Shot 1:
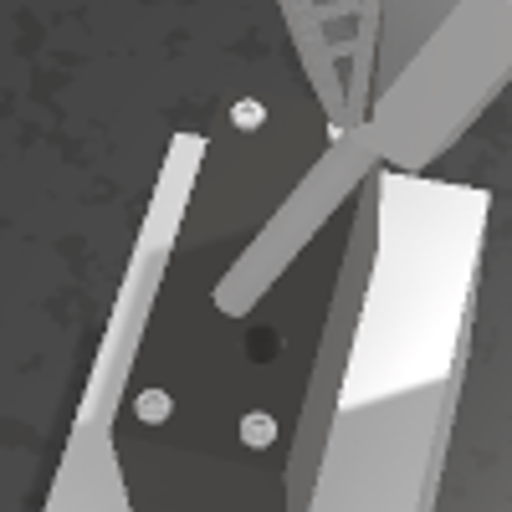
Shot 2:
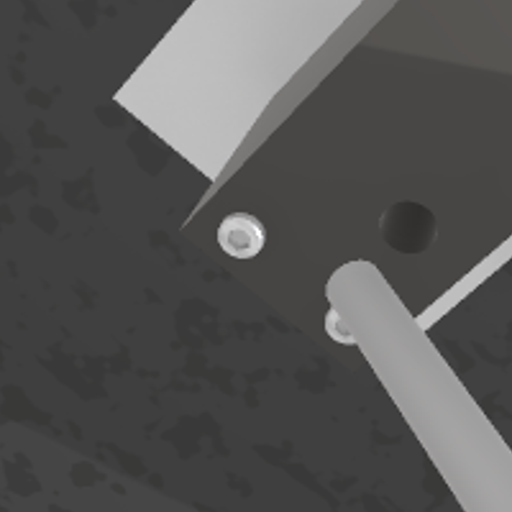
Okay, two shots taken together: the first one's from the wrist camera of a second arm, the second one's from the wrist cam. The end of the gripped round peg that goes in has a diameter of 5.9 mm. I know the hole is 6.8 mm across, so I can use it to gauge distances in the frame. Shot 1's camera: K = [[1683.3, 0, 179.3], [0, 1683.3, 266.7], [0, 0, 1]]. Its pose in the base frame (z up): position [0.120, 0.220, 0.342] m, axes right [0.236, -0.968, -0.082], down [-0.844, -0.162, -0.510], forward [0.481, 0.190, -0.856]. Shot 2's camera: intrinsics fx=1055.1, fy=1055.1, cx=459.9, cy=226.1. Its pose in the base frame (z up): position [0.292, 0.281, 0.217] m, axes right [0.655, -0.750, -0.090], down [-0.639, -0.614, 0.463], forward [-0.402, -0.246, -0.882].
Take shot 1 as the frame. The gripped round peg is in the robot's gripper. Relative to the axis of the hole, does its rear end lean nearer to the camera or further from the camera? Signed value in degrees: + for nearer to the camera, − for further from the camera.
-8

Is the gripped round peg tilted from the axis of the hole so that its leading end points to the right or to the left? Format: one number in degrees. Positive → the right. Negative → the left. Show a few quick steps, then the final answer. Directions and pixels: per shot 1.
Leading end at (231, 300)
50 mm back along its center line: (415, 77)
If it were straight, that would be at (208, 98)
The difference has a component of 212.6 px to the right
At about 8.04 px/mm, that's 212.6 / 8.04 = 26.4 mm
Its rear end leans asin(26.4 / 50) = 32° that way, so its leading end points to the left
Answer: -32
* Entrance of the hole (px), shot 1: (261, 343)
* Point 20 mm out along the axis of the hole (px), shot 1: (255, 279)
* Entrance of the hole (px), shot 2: (408, 227)
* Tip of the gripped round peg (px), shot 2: (353, 284)
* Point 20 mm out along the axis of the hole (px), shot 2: (381, 322)
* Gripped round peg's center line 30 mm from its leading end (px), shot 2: (492, 486)
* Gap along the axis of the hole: 15.2 mm
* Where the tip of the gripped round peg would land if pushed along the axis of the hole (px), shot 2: (376, 217)
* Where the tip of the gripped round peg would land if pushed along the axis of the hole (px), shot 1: (236, 348)
